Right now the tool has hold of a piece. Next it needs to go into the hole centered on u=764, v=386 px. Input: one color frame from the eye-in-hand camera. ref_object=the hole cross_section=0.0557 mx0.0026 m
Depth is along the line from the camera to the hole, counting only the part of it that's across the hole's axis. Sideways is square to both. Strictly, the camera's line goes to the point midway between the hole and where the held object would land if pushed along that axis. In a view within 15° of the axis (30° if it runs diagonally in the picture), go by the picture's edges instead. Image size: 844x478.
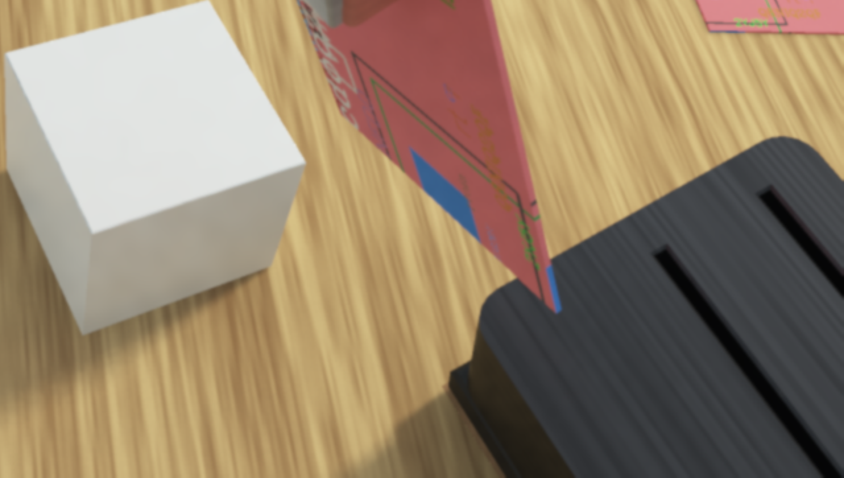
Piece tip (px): (440, 202)
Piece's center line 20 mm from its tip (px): (412, 116)
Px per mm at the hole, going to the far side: 5.7
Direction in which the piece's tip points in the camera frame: [0.29, 0.63, 0.72]
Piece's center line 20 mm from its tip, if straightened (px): (445, 140)
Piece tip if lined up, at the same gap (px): (824, 322)
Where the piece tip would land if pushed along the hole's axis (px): (433, 278)

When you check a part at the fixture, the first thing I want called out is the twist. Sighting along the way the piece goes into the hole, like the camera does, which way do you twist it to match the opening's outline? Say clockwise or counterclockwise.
clockwise

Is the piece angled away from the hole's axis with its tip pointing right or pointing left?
Right

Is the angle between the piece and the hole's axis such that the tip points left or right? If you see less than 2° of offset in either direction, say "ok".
Right

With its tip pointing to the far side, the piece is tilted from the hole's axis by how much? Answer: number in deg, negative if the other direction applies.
-6
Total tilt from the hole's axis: 18°
